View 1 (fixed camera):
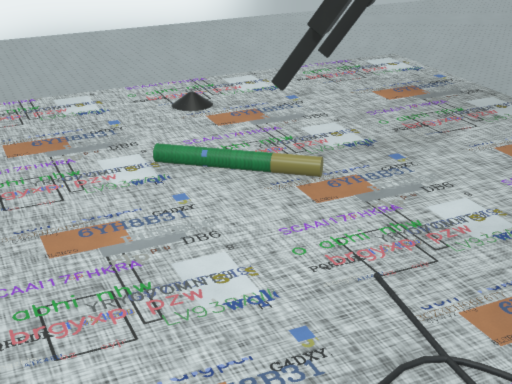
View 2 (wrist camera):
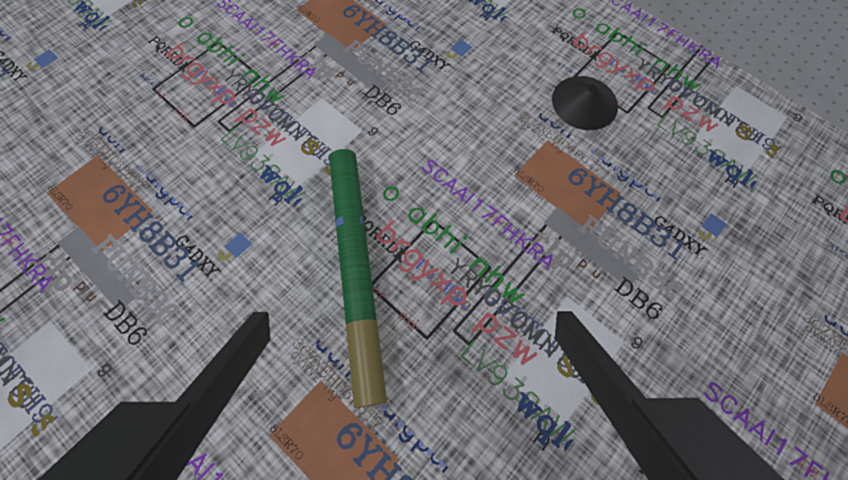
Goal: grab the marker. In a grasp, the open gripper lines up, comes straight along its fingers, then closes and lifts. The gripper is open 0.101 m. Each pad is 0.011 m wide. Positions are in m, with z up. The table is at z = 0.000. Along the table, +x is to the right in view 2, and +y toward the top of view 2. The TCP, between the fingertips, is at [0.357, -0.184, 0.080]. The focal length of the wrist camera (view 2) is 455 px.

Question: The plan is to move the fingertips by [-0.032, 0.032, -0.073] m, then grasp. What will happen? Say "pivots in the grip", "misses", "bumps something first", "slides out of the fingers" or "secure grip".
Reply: secure grip
